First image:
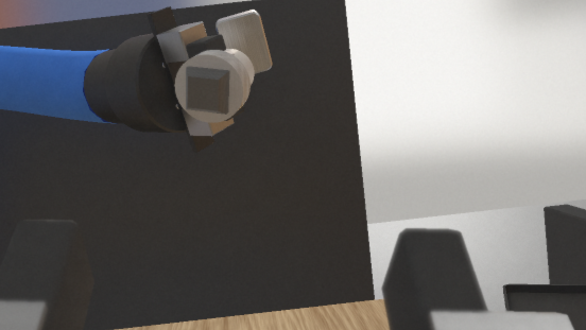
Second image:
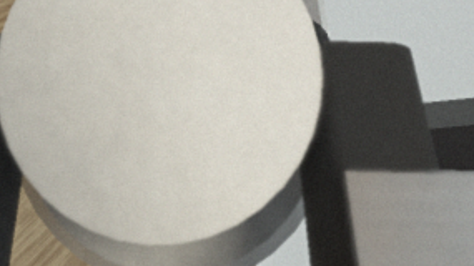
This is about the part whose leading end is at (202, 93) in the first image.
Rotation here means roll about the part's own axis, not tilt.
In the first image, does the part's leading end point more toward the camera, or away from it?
Toward
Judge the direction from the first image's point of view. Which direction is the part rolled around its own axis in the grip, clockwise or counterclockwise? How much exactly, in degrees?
Clockwise, 19°
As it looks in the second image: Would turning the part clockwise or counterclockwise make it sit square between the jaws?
Clockwise
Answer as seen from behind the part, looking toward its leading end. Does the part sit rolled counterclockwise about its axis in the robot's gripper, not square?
Yes
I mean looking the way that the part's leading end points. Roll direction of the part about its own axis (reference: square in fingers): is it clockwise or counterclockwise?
Counterclockwise
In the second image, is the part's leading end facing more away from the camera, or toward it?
Away
